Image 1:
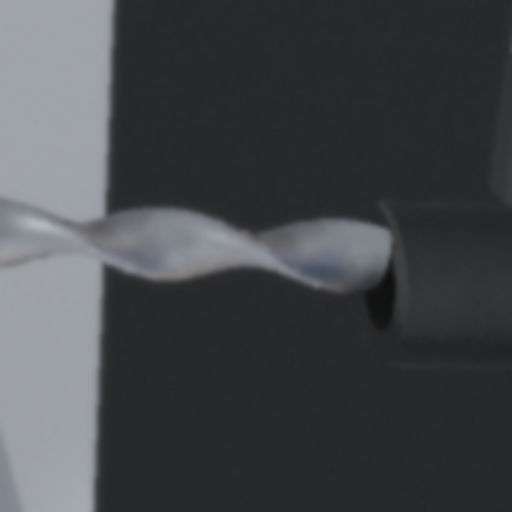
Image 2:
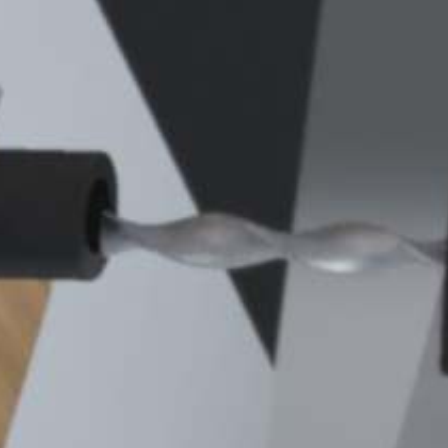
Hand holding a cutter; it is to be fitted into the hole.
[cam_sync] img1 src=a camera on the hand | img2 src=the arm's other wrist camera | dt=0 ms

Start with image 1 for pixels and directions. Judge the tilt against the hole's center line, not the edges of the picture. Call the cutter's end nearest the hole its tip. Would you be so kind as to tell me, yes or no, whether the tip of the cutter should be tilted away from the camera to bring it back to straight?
No

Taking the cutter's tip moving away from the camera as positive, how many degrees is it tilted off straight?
2°

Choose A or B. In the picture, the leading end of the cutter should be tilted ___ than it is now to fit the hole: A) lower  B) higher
B

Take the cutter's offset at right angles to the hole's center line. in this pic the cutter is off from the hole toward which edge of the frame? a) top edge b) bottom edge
a

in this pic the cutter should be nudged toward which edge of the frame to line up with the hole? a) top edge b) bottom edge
b

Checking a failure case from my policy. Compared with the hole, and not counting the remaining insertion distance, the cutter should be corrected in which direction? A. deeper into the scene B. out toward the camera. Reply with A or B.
A
